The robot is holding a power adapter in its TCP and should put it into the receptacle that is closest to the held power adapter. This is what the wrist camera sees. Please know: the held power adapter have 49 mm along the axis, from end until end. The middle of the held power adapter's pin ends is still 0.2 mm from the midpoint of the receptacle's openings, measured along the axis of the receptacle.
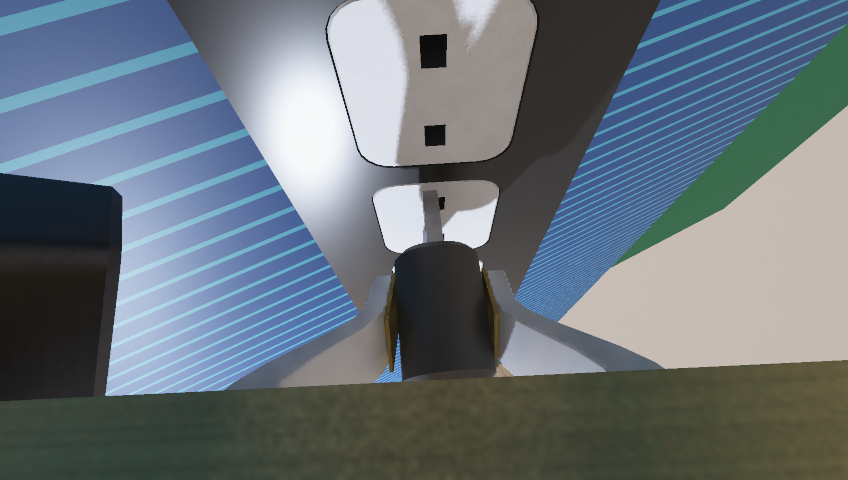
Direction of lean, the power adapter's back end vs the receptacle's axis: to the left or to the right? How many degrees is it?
Right, 2°
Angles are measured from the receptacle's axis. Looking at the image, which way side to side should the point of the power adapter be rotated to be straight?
Right
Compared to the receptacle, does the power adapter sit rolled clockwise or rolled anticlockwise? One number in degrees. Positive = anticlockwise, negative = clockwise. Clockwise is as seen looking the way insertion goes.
-2
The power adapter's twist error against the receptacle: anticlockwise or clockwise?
The twist error is clockwise.
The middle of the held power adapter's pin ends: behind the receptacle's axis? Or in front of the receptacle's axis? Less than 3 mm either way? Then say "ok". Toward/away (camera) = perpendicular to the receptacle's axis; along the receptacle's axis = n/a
In front
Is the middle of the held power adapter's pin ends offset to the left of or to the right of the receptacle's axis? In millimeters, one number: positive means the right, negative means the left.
-2.2
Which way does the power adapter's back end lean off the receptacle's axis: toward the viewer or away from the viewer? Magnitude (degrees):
0°
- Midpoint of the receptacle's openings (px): [436, 222]
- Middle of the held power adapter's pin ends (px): [429, 215]
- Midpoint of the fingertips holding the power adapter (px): [440, 293]
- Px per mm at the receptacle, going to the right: 3.3
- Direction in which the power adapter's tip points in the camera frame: [-0.10, -0.89, 0.44]
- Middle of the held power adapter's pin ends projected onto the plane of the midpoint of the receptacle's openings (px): [429, 215]
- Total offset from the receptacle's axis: 5.4 mm
